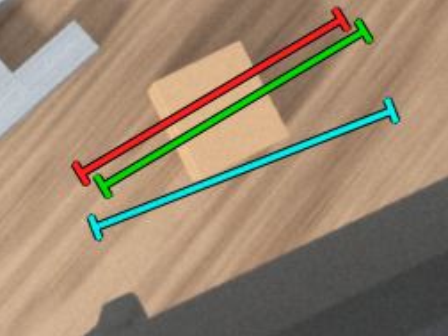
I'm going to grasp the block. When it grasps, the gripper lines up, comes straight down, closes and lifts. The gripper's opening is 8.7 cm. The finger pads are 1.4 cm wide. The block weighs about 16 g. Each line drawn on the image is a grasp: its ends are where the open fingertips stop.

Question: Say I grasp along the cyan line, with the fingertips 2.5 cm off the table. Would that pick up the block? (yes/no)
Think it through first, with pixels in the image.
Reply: Open fingertips: [95, 227] and [391, 110]
Way in: clear.
Between the pads: nothing. They close 0.2 cm short of it.
Answer: no
